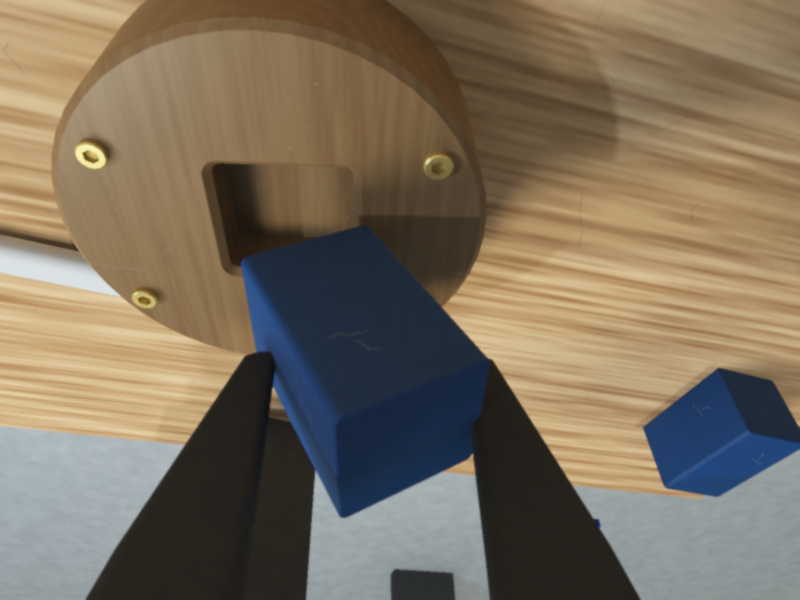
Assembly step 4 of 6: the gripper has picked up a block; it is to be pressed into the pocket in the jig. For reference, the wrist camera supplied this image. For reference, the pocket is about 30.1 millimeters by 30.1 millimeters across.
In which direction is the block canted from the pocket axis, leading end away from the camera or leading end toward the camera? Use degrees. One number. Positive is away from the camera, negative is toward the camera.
11.3
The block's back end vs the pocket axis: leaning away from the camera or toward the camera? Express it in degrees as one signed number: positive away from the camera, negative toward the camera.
-11.3
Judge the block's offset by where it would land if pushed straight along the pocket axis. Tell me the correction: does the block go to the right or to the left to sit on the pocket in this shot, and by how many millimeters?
To the left, 7.4 millimeters
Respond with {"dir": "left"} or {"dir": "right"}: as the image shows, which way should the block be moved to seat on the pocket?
{"dir": "left"}
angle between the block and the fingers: 27.8°
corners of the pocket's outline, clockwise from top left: (208, 167), (353, 172), (353, 274), (230, 271)
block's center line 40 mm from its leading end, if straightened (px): (296, 451)
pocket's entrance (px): (287, 225)
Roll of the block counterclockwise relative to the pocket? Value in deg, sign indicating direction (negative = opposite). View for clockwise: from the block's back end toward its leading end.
-0.3
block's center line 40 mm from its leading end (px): (396, 417)
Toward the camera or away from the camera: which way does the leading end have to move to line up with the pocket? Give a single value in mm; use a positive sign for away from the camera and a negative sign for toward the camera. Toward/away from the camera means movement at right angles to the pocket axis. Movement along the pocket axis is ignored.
-9.0
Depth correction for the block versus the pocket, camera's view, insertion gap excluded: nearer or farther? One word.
nearer
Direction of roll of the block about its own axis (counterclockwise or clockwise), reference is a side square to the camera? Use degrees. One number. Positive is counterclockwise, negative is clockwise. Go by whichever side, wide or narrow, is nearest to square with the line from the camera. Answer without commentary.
-22.2
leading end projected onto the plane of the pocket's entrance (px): (315, 258)
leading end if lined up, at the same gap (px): (281, 259)
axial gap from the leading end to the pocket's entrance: 11.4 mm
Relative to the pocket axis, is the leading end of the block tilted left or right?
left
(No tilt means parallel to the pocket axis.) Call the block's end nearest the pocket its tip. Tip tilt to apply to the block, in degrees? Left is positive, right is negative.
-25.5°
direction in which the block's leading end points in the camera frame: [-0.49, -0.58, 0.65]
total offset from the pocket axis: 11.6 mm
